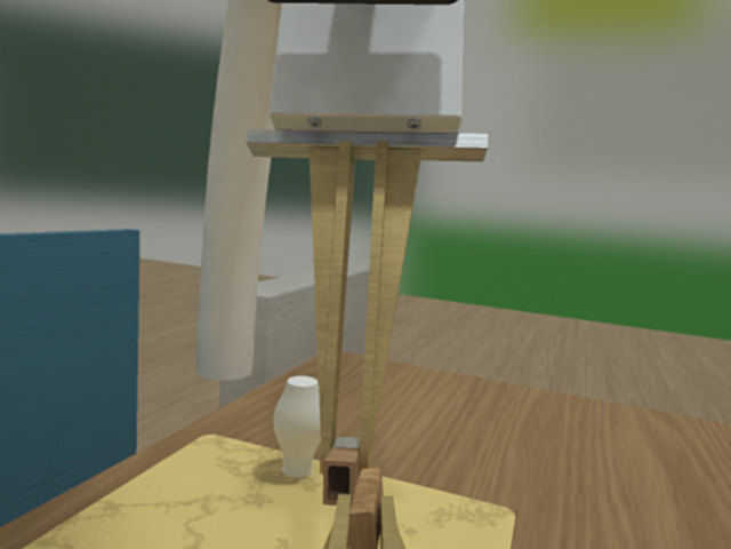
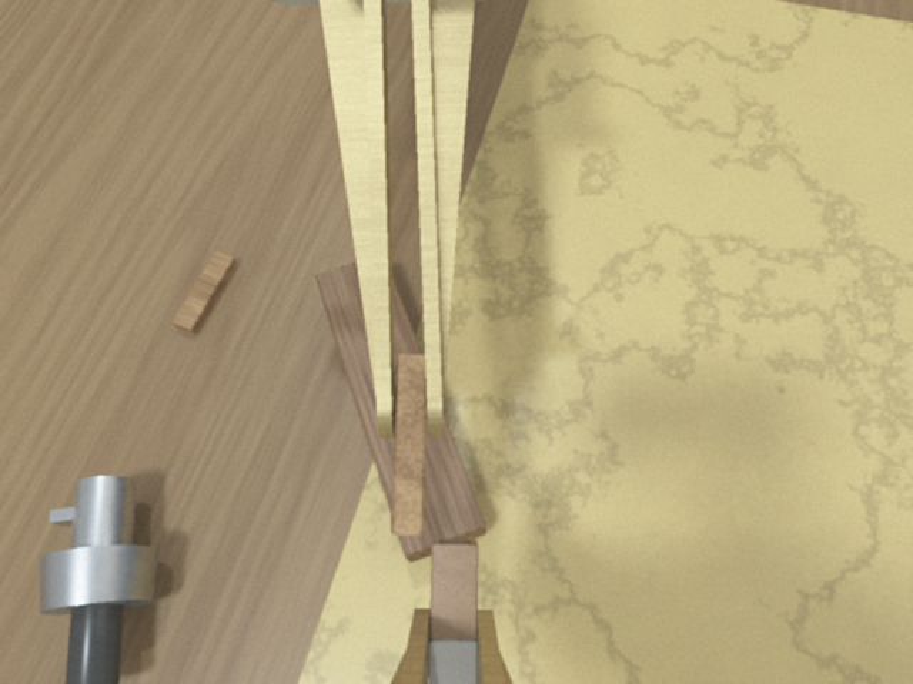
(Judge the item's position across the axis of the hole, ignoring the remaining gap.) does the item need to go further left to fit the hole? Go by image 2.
no
